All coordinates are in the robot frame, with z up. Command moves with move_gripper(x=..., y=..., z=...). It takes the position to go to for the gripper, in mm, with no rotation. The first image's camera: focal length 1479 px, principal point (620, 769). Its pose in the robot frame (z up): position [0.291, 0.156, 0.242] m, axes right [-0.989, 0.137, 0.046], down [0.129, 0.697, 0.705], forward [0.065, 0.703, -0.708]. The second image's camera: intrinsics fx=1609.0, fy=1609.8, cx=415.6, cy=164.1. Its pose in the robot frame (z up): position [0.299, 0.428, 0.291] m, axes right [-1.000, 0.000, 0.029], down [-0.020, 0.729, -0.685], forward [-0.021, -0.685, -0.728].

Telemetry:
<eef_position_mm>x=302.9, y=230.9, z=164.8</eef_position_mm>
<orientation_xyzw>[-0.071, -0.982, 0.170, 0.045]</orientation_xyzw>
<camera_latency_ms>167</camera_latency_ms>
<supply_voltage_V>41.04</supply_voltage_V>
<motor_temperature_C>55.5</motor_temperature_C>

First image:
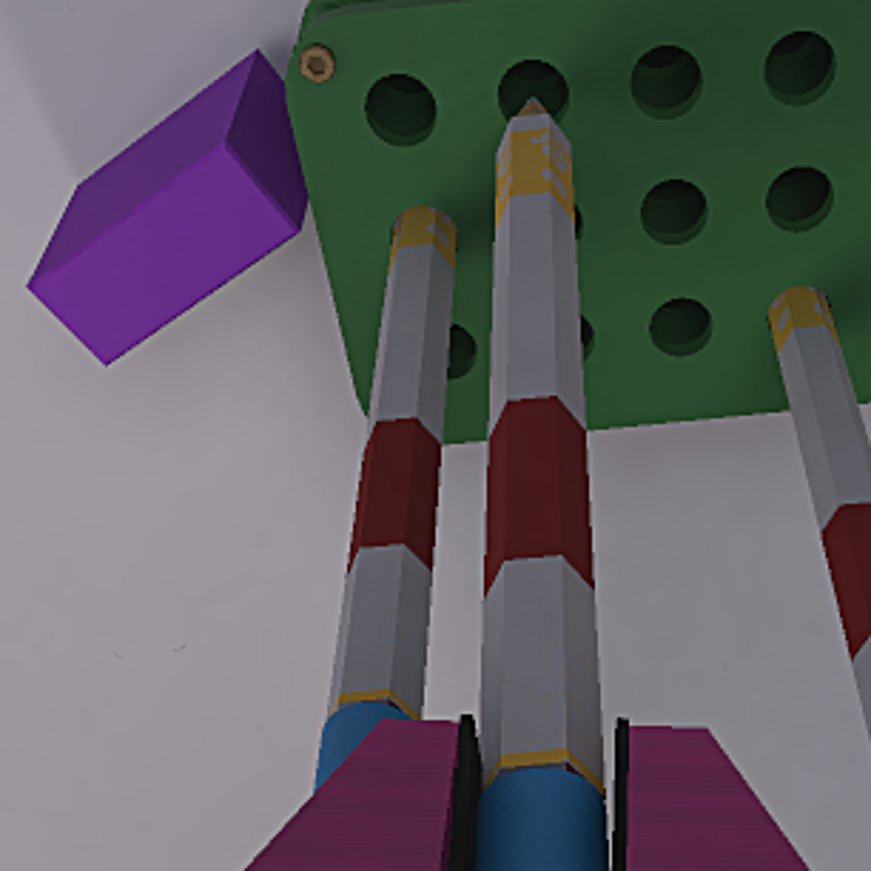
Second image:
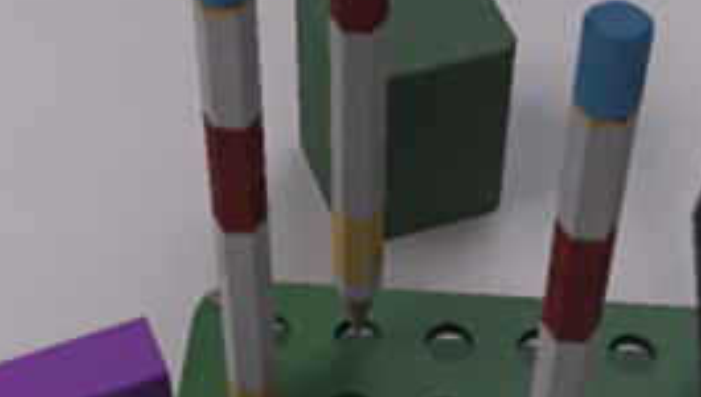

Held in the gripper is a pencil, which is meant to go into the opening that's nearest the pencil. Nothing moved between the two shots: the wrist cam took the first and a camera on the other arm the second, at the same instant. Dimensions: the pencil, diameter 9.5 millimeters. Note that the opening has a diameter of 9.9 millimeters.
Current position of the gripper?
x=302.9, y=230.9, z=164.8

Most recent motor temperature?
55.5 C
